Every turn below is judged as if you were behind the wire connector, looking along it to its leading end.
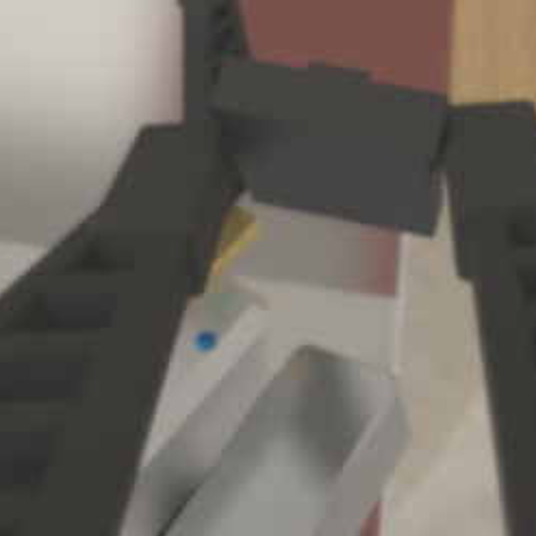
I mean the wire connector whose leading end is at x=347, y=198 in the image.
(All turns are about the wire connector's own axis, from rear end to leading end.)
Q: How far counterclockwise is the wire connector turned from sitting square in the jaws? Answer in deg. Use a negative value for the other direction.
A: -16

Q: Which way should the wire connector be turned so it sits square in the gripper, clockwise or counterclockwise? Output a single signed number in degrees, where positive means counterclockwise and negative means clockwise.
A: +16
